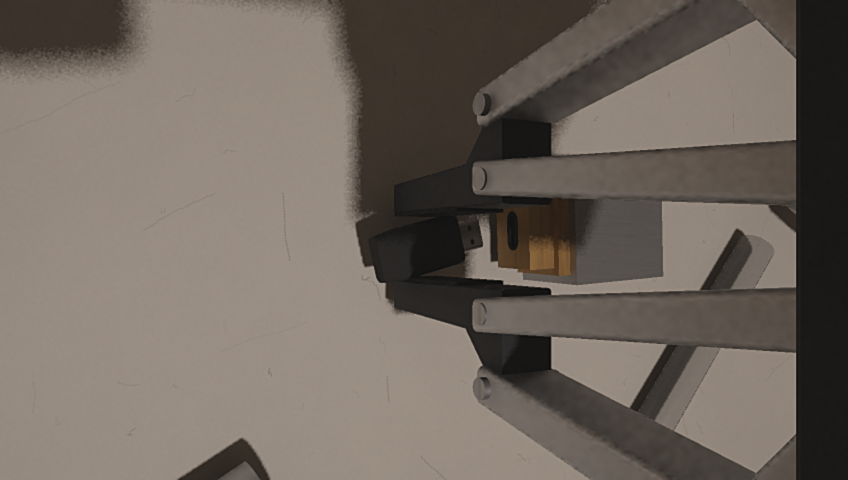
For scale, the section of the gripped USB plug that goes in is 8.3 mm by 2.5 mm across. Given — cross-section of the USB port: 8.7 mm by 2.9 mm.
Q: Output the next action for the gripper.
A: Tilt the gripped USB plug's tail end 11° up in the image, pivoting on its tip. Move the gripped USB plug 0.001 m away from the camera. Then slide it straight in.

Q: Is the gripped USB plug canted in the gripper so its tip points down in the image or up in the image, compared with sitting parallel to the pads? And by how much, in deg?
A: Up, 14°

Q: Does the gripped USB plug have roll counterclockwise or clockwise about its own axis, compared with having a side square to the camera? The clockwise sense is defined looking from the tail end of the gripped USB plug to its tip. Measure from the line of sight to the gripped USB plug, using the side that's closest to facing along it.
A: Clockwise

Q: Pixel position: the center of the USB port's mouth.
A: (512, 230)

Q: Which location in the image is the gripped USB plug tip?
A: (478, 232)

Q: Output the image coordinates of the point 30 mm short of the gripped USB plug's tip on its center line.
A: (377, 260)

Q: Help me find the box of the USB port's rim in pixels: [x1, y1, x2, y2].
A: [509, 215, 516, 246]

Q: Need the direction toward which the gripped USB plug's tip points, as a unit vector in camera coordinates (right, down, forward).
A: [0.85, -0.24, 0.46]

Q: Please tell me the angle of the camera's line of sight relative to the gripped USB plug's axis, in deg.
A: 58°

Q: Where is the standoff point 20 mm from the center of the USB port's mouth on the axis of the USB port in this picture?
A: (449, 234)

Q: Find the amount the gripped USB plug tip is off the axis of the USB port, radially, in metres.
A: 0.001 m
